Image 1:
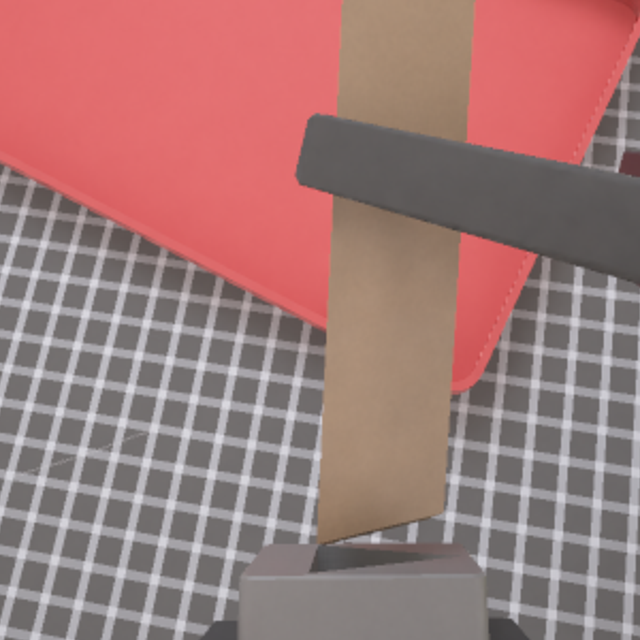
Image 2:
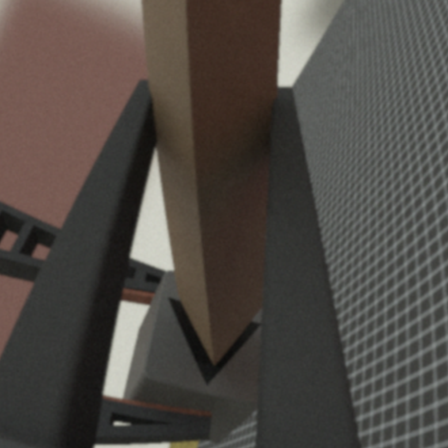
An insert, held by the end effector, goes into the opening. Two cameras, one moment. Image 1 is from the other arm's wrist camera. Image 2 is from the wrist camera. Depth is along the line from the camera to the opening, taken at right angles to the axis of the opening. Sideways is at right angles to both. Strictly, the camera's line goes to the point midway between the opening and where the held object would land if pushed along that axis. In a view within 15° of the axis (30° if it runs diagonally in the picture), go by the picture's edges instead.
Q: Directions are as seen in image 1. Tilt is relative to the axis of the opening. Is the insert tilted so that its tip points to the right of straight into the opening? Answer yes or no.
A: no

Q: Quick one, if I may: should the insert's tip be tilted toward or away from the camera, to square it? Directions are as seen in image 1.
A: Toward

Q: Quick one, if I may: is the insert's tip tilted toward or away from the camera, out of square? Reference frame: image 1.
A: Away

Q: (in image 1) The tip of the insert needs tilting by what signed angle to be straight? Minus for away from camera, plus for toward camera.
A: +21°
